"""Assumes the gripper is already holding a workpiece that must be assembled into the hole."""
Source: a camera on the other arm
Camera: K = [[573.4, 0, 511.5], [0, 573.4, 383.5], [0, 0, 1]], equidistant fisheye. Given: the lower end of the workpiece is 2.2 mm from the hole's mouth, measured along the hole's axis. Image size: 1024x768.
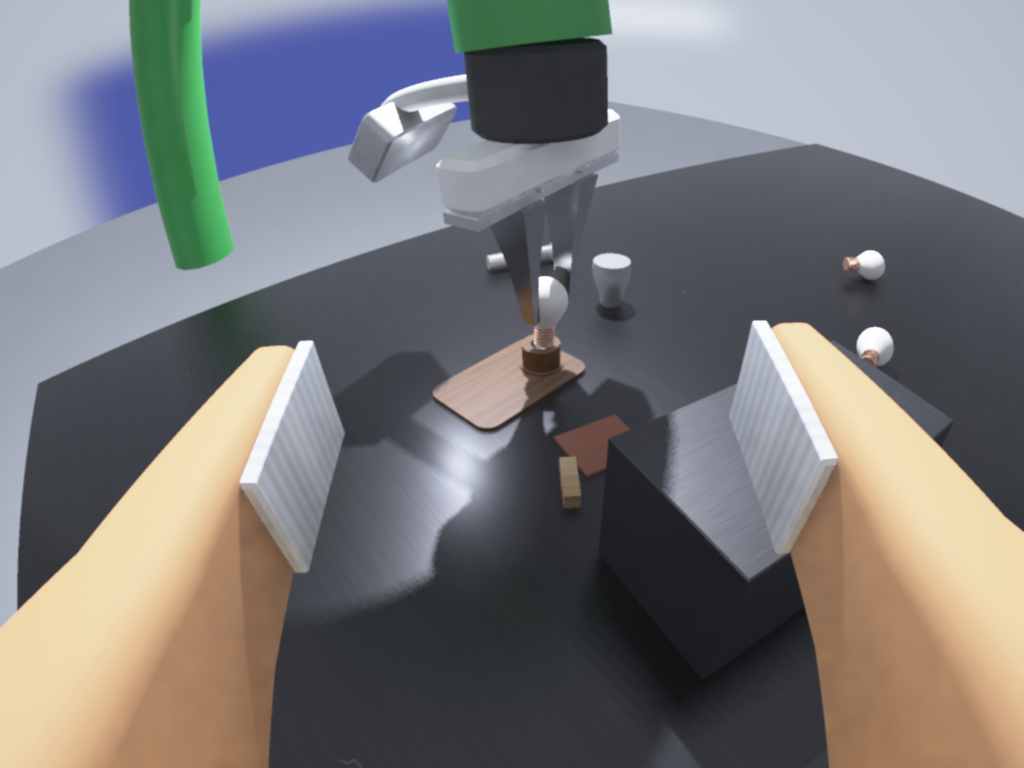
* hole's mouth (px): (540, 343)
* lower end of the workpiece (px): (544, 343)
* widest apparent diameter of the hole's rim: 21 px
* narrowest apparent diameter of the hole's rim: 11 px
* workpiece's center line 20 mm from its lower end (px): (544, 311)
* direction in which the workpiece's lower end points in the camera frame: [0.01, 0.86, 0.50]
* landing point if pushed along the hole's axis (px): (544, 347)
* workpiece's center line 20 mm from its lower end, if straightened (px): (543, 313)
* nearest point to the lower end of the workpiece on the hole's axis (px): (540, 340)
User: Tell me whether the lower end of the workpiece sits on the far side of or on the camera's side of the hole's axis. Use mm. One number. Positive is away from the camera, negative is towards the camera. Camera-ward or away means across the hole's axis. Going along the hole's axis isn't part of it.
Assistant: -4.2
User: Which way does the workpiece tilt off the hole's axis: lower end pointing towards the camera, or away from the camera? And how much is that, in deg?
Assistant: 6° towards
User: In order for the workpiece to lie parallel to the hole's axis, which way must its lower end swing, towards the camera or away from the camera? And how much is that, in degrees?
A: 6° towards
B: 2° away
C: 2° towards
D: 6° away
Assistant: D
